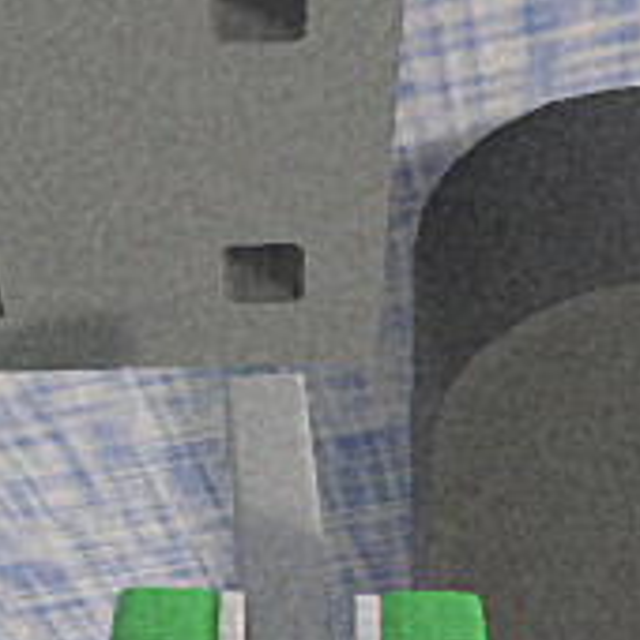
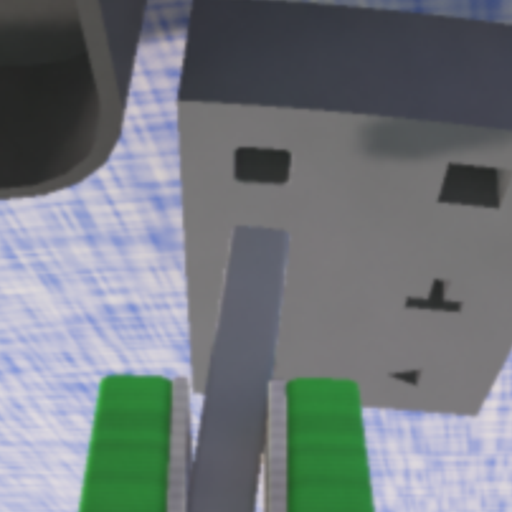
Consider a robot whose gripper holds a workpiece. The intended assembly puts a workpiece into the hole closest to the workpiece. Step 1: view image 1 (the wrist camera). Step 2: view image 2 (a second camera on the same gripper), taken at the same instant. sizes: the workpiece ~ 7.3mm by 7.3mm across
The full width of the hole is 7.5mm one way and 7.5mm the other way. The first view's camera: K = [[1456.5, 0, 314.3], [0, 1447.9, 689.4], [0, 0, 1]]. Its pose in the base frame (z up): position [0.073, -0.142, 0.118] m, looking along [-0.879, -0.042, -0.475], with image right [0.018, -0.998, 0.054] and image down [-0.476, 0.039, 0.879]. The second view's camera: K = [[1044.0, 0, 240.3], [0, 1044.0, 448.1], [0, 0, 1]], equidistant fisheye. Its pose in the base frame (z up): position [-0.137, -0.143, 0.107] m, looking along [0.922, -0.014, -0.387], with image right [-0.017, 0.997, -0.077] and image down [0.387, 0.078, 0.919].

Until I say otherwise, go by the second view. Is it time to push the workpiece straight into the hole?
No. Swing the workpiece's rear end 3° right and 5° farther from the camera, pivoting on its leading end. Move the workpiece 0.5 mm left and 1.0 mm farther from the camera. Then push it straight in.
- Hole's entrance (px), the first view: (262,276)
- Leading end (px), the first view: (262,396)
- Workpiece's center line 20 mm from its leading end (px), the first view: (283,595)
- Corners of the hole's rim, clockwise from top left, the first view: (220,247), (303,245), (302,303), (223,305)
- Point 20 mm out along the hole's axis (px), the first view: (271,448)
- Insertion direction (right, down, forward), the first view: [-0.05, -0.88, 0.47]
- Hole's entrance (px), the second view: (262,166)
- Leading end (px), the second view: (260,244)
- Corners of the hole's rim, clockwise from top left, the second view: (235,147), (292,151), (289,185), (234,181)
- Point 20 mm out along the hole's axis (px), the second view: (252,293)
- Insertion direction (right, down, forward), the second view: [0.08, -0.92, 0.39]
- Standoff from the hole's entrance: 13.3 mm
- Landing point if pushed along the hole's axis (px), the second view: (267,162)
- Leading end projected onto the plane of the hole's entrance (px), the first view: (257,284)

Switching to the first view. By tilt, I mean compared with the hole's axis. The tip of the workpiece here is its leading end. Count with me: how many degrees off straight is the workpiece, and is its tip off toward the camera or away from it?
5 degrees, toward the camera.

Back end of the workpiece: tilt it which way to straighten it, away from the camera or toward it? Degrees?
Toward the camera, 5°
